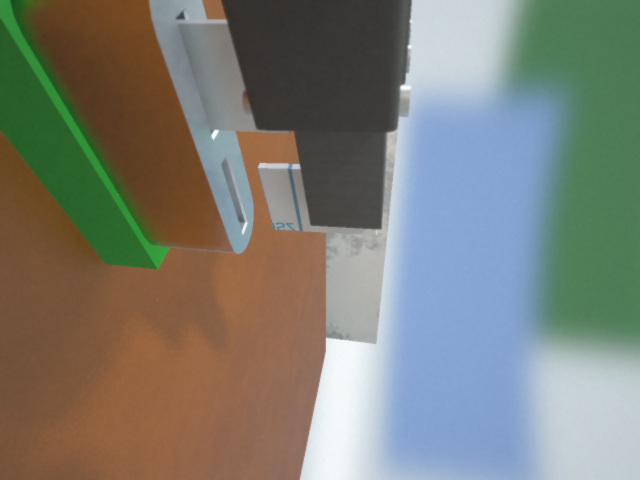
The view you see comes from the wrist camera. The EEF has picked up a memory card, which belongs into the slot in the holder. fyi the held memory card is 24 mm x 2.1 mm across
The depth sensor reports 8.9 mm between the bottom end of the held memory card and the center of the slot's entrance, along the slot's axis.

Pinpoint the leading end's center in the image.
(266, 198)
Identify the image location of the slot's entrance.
(235, 196)
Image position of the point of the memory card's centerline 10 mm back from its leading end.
(300, 200)
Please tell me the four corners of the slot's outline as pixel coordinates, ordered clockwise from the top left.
(227, 155), (246, 222), (243, 232), (222, 165)
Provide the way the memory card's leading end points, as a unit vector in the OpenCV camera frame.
[-0.98, -0.06, 0.17]
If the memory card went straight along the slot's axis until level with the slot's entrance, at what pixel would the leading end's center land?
(237, 196)
